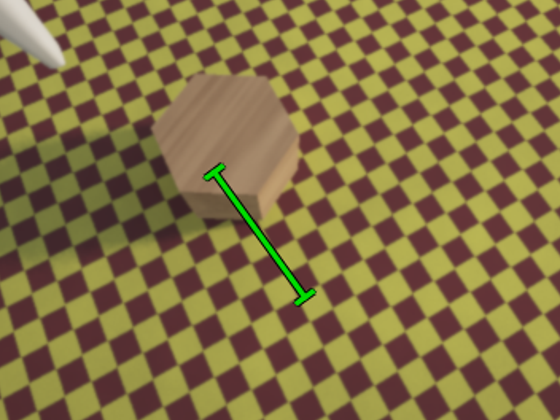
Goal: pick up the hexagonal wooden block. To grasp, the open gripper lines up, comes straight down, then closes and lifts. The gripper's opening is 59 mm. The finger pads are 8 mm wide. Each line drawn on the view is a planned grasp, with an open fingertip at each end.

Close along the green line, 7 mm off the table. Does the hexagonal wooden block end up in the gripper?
No
